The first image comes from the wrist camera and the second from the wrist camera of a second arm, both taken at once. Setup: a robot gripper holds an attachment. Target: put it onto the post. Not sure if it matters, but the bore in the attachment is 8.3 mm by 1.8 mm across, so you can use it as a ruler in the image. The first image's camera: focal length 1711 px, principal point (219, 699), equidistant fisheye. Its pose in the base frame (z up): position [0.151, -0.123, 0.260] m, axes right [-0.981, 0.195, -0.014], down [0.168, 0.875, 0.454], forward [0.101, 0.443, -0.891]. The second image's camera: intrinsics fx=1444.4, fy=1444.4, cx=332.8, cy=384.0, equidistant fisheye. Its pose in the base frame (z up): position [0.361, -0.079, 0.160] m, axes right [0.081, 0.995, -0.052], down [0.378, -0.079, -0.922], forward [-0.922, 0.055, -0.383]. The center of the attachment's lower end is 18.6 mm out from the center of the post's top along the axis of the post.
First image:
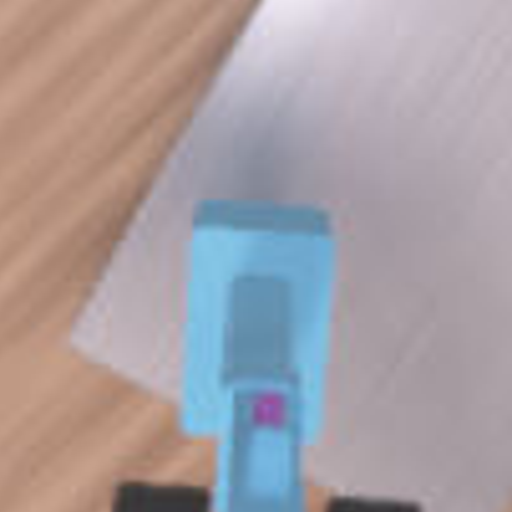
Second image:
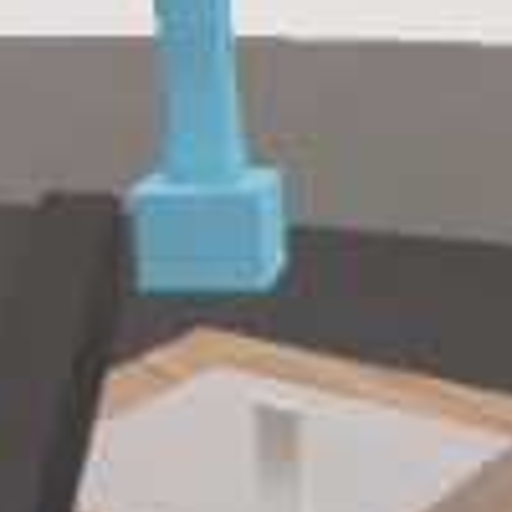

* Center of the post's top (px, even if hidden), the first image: (214, 337)
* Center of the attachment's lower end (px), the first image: (256, 299)
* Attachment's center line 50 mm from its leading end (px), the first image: (260, 466)
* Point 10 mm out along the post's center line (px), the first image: (212, 361)
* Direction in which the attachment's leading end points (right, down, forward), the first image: [0.01, -0.45, 0.89]
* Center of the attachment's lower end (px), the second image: (214, 275)
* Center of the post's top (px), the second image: (277, 403)
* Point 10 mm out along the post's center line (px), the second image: (272, 340)
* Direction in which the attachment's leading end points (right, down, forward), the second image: [0.05, 0.92, 0.38]
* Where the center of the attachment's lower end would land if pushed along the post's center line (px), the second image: (224, 392)
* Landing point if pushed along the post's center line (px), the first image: (255, 258)
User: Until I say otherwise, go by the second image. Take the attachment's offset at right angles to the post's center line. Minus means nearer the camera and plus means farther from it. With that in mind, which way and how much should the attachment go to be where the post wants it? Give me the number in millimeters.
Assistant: -6 mm
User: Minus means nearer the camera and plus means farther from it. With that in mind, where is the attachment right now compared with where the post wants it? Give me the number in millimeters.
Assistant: +6 mm
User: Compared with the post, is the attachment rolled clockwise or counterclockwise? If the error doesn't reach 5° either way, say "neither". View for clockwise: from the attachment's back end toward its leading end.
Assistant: Counterclockwise
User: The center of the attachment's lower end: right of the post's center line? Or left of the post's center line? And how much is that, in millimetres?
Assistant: Left, 8 mm
